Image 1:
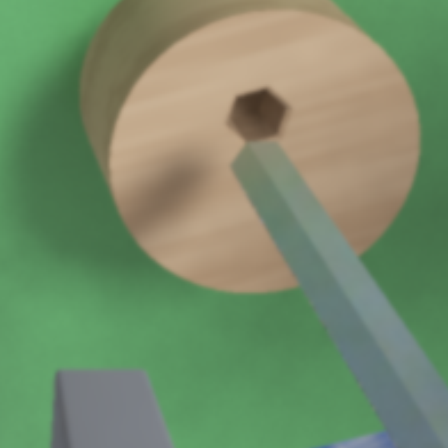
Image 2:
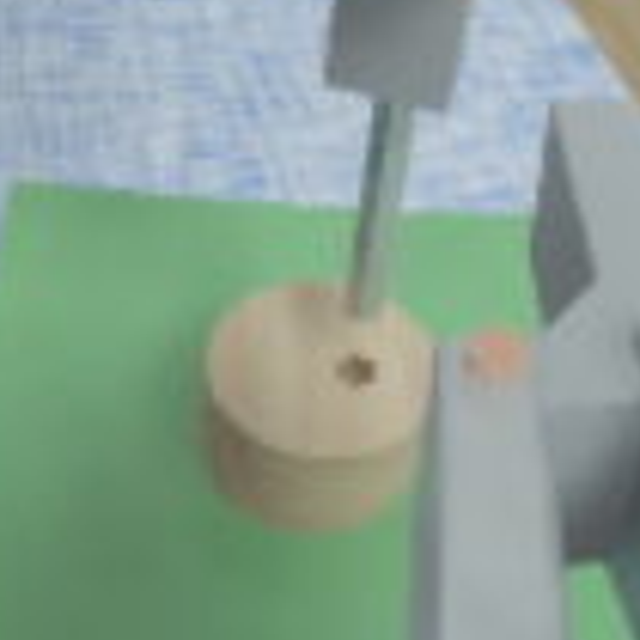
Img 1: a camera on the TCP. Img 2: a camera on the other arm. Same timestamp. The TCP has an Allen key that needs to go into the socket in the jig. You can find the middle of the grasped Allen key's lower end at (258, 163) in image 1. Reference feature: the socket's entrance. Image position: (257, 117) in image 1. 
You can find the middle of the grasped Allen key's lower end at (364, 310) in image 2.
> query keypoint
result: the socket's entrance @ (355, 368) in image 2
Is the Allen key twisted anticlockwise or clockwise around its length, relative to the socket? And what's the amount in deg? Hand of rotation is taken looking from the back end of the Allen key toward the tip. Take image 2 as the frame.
Clockwise, 17°
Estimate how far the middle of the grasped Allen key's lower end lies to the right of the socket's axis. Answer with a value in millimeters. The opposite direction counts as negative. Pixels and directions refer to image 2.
-0.7
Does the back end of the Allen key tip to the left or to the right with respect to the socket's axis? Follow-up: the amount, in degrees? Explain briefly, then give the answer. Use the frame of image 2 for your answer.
Tip at (364, 310)
30 mm back along its center line: (383, 190)
If it were straight, that would be at (388, 190)
The difference has a component of 4.8 px to the left
At about 6.18 px/mm, that's 4.8 / 6.18 = 0.8 mm
Its back end leans asin(0.8 / 30) = 2° that way, so its tip points to the right
Answer: Left, 2°
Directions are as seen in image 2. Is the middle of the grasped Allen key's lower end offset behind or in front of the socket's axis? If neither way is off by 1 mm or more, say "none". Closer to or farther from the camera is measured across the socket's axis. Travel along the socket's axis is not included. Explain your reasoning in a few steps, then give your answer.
Image 2: tip at (364, 310), socket at (355, 368)
Image 1: tip at (258, 163), socket at (257, 117)
Let g be the gap along the axis, d the offset away from image 2's camera, and s the offset to the right in image 2
s ≈ -0.7 mm
In image 2 it looks 10.4 mm out along the axis: 0.63 g + 0.77 d = 10.4
In image 1 it looks 4.8 mm out along the axis: 0.47 g - 0.45 d - 0.76 s = 4.8
Solving: g = 12.3 mm, d = 3.4 mm
Answer: Behind
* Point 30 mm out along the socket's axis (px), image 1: (331, 220)
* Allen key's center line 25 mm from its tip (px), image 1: (323, 265)
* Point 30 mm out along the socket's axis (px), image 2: (379, 256)
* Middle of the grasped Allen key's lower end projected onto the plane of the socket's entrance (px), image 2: (354, 353)
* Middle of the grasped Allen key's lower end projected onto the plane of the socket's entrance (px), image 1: (232, 125)
